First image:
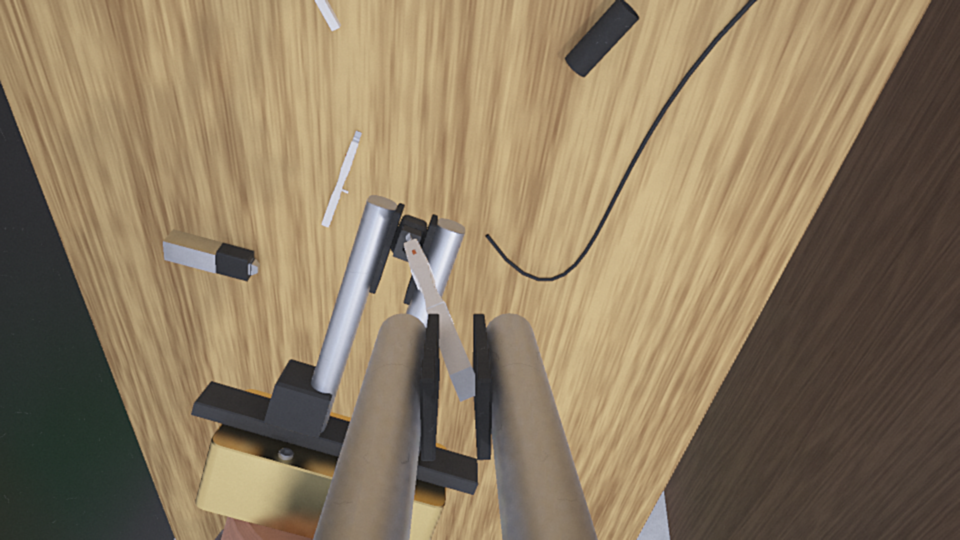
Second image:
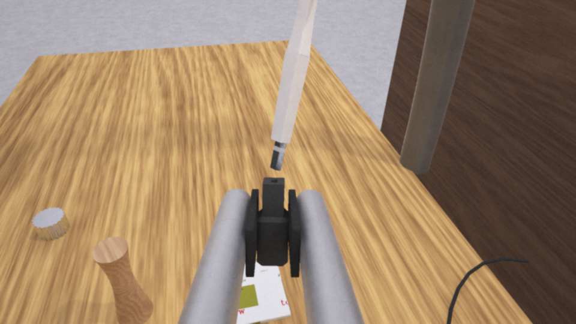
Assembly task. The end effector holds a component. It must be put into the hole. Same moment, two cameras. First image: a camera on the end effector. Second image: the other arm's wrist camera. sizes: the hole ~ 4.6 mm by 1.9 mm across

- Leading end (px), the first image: (409, 240)
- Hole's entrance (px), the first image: (406, 246)
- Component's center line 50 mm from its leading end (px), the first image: (431, 296)
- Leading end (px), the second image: (274, 168)
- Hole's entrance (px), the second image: (273, 180)
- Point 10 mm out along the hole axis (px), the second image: (274, 148)
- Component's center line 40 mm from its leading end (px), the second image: (301, 36)
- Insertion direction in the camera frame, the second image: [-0.02, 0.98, 0.18]
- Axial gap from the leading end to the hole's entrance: 3.1 mm
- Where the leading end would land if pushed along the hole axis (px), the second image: (274, 178)
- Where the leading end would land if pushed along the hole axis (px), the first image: (410, 238)
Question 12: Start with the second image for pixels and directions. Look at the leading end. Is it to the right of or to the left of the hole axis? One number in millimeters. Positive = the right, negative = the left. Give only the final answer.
0.1
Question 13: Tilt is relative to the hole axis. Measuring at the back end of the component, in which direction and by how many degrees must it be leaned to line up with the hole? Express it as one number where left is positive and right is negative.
+10.1°
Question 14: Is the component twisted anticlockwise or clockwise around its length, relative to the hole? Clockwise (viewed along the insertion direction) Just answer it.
Anticlockwise
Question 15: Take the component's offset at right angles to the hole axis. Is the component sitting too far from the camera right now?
Yes
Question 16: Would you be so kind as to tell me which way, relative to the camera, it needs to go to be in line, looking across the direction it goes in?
Toward the camera
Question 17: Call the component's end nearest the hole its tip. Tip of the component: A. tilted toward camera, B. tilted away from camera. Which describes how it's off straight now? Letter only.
B
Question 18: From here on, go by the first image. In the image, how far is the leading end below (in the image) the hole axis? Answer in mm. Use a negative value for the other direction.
-2.7
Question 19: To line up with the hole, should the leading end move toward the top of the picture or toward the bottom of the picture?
Down
